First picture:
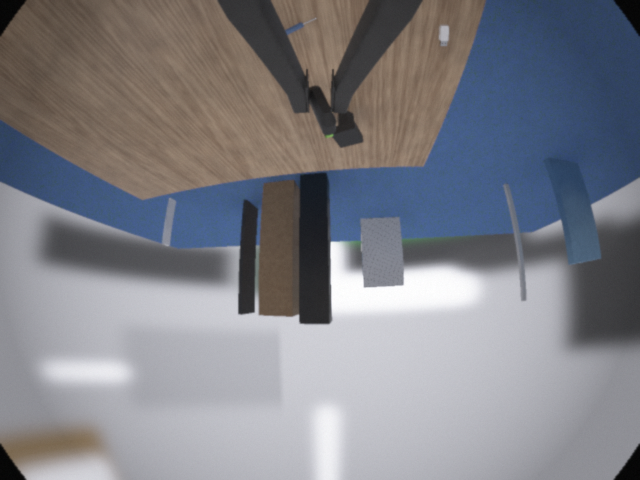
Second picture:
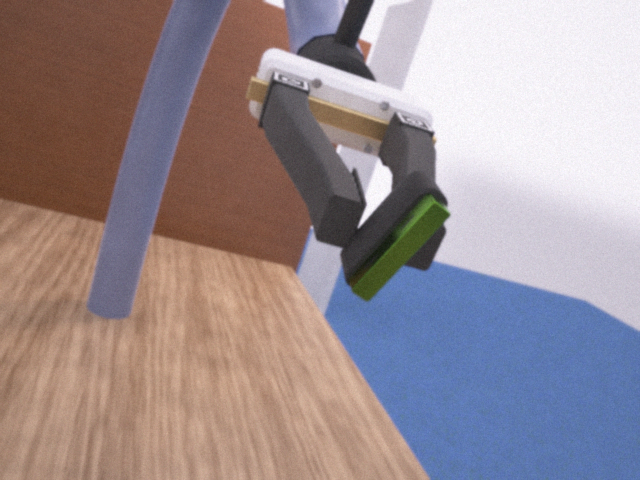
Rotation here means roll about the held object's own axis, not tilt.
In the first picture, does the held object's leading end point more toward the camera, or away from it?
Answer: Away
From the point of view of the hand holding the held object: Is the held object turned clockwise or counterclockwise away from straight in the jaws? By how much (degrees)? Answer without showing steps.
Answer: 20° counterclockwise
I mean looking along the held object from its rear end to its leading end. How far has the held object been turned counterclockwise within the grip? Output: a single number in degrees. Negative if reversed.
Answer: +20
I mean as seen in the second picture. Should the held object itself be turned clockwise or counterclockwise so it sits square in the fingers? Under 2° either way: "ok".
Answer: Counterclockwise
